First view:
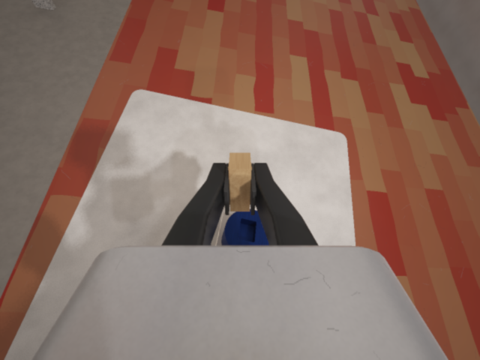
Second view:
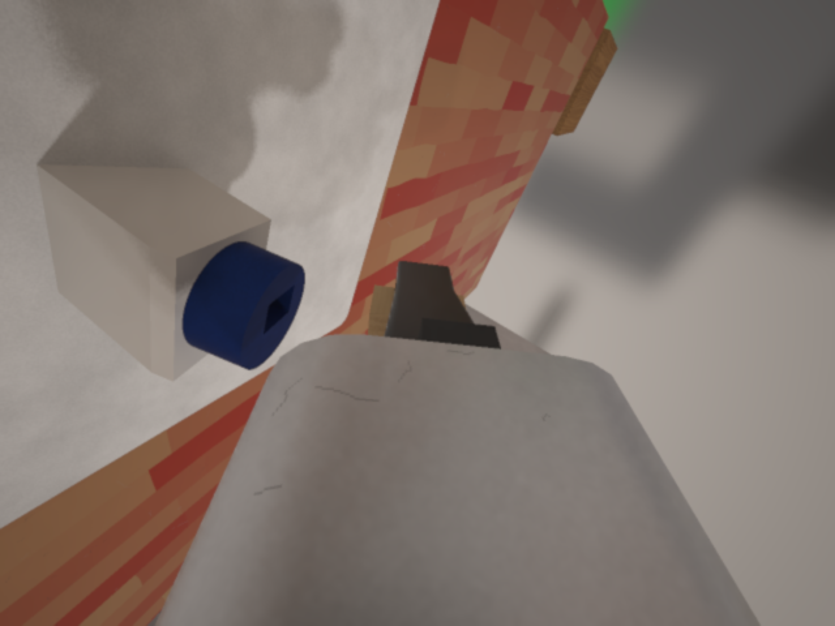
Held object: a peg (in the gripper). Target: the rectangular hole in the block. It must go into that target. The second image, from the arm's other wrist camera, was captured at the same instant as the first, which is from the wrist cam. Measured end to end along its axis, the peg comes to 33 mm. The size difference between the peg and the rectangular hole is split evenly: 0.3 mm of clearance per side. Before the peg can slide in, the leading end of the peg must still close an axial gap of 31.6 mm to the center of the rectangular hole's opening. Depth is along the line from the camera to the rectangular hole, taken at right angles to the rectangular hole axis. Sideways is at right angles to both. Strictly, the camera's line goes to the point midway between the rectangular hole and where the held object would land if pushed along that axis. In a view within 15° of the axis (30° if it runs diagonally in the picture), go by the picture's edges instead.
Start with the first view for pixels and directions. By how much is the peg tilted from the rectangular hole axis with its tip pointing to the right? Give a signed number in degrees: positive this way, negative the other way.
15
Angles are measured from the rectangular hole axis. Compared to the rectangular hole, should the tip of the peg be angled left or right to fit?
Left.
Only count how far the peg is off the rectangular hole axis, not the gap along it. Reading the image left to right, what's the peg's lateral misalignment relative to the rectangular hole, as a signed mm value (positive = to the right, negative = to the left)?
-13.0 mm
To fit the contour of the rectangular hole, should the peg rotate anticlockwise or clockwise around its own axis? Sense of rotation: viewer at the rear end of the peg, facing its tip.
Clockwise
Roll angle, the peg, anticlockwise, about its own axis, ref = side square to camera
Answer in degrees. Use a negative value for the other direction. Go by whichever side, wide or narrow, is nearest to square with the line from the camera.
0
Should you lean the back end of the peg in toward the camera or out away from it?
toward
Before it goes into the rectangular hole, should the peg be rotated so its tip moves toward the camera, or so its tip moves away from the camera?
It should be rotated so its tip moves away from the camera.
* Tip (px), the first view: [240, 202]
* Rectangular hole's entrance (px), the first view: [247, 229]
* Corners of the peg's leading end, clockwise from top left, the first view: [231, 193], [248, 193], [249, 211], [230, 211]
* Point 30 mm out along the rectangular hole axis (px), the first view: [257, 210]
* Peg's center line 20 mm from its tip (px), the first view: [240, 178]
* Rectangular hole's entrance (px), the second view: [279, 308]
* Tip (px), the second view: [371, 312]
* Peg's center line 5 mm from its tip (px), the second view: [385, 314]
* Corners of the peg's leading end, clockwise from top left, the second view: [374, 284], [372, 311], [367, 342], [369, 313]
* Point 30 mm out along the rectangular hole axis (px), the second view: [355, 341]
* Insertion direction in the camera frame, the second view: [-0.92, -0.40, -0.02]
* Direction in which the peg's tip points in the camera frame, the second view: [-0.99, -0.11, -0.08]
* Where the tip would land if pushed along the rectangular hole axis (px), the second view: [288, 276]
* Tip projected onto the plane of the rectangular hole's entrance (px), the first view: [232, 223]
